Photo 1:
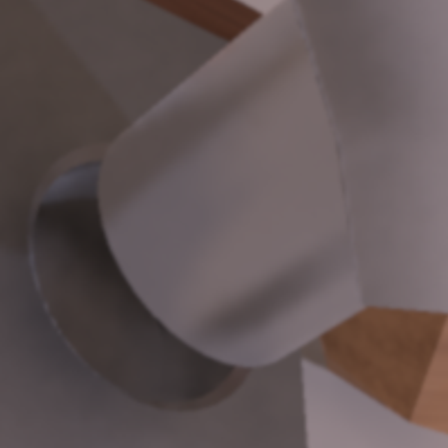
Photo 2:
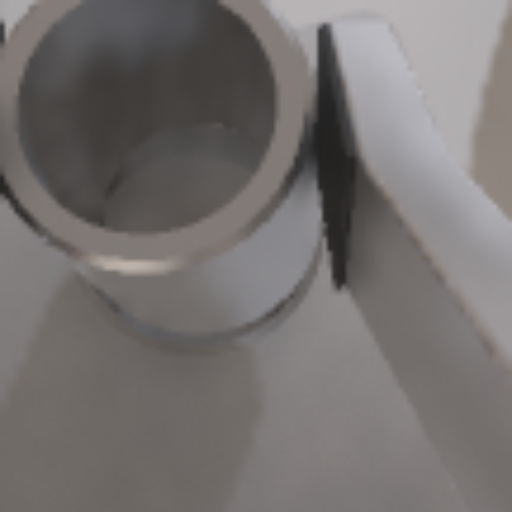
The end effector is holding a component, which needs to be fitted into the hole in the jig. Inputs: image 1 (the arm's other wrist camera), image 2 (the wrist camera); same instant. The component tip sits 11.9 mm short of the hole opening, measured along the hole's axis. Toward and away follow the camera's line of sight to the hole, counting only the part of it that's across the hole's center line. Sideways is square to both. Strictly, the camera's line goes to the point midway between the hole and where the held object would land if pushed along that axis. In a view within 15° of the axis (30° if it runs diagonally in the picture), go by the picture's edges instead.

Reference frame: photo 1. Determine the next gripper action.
Swing the component's rear end 3.8° toward the bottom of the picture and 5.7° toward the viewer, pivoting on its tip. Then guide it straight in.
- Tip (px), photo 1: (210, 244)
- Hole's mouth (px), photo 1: (154, 276)
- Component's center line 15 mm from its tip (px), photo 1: (290, 188)
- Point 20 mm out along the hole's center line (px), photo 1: (251, 220)
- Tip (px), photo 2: (198, 213)
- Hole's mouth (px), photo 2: (196, 230)
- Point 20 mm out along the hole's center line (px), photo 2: (198, 200)
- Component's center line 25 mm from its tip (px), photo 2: (177, 170)
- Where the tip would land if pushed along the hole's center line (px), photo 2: (197, 230)
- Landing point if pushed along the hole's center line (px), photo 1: (153, 277)

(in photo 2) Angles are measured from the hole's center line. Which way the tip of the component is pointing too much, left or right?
It points too much to the right.

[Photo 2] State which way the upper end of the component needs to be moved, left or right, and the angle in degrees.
Right, 6.8 degrees
